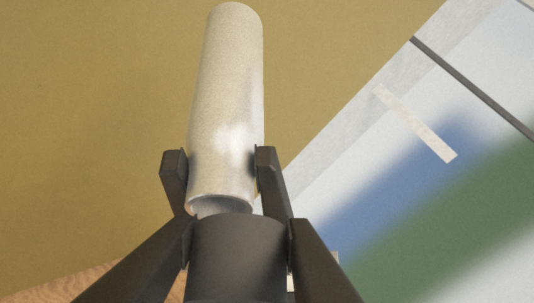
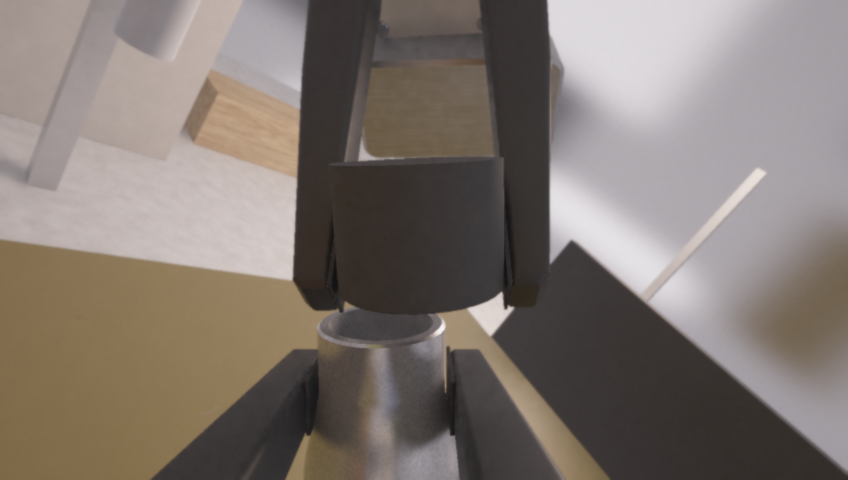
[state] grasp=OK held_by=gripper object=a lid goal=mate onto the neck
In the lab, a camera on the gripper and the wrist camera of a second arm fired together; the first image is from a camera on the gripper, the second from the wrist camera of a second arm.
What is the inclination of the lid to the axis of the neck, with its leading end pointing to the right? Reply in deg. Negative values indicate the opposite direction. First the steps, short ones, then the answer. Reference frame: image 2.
Leading end at (421, 286)
20 mm back along its center line: (416, 164)
If it were straight, that would be at (421, 164)
The difference has a component of 5.1 px to the left
At about 6.32 px/mm, that's 5.1 / 6.32 = 0.8 mm
Its tail end leans asin(0.8 / 20) = 2° that way, so its leading end points to the right
Final answer: 2
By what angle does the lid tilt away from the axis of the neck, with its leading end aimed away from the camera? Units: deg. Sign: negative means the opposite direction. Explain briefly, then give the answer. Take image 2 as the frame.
If it were straight, the lid would be seen about 75° from end-on
It's seen about 73° from end-on
Its tail end leans 75 - 73 = 2° nearer to the camera, so its leading end points further from the camera
Final answer: 2
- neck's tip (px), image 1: (219, 210)
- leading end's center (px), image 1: (240, 229)
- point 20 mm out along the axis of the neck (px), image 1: (214, 278)
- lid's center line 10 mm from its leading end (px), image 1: (238, 264)
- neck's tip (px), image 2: (381, 321)
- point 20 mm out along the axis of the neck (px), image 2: (379, 203)
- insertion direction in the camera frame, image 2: [0.00, 0.99, 0.16]
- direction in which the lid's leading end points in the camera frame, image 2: [0.04, 0.98, 0.20]
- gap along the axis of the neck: 6.3 mm
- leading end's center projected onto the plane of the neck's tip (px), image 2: (421, 322)
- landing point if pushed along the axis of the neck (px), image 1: (241, 210)
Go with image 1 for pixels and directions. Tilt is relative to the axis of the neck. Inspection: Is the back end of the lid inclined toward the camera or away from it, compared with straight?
The back end is inclined 3° away from the camera.
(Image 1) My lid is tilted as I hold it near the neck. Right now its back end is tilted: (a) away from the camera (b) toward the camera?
a
